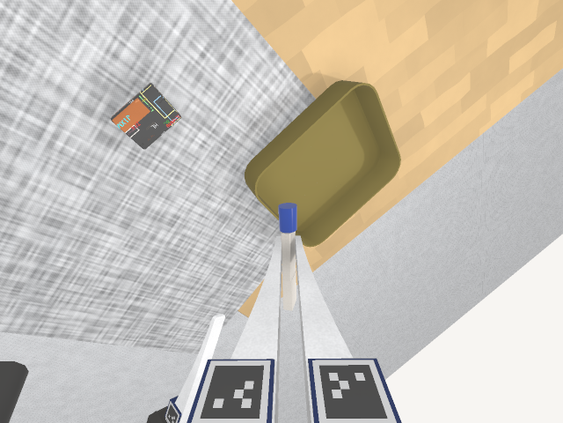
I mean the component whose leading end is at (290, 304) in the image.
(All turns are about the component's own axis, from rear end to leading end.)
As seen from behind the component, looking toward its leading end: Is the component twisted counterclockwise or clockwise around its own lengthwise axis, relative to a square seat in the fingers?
Clockwise

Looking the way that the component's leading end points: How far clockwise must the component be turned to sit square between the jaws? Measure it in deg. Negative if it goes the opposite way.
-15
